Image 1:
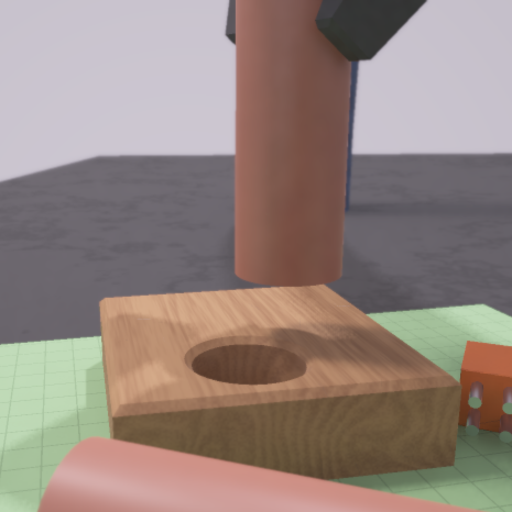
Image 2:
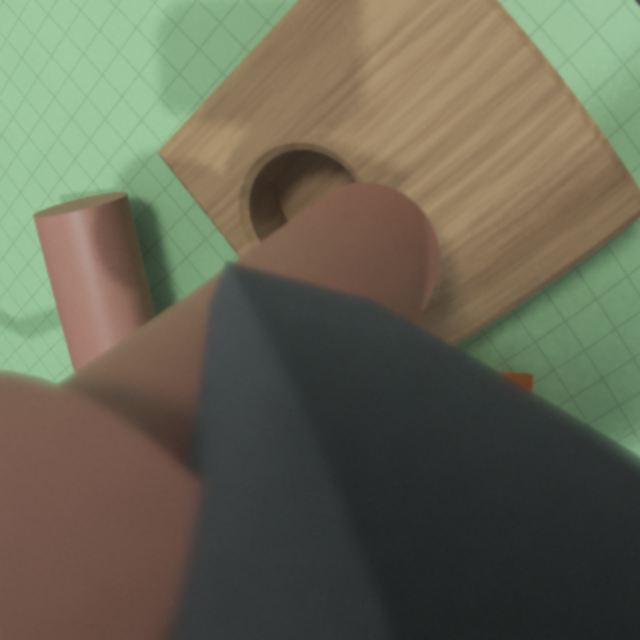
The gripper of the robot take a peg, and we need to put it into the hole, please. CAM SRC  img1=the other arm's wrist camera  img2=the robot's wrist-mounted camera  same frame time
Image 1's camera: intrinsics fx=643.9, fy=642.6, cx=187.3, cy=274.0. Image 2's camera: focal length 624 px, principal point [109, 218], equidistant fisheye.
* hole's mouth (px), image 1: [248, 357]
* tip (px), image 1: [287, 272]
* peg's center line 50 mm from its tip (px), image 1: [292, 86]
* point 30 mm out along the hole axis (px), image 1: [249, 245]
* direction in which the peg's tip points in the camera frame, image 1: [0.02, 0.97, 0.25]
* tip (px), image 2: [367, 255]
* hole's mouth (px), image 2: [303, 214]
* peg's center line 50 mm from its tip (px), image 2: [267, 376]
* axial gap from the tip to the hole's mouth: 18.6 mm
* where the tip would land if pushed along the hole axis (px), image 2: [388, 229]
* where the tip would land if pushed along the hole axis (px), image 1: [286, 335]
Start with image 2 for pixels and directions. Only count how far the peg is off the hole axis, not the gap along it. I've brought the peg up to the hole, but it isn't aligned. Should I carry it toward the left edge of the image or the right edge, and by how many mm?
The left edge, 20.7 mm
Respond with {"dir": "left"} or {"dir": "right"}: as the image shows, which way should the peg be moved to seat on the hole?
{"dir": "left"}
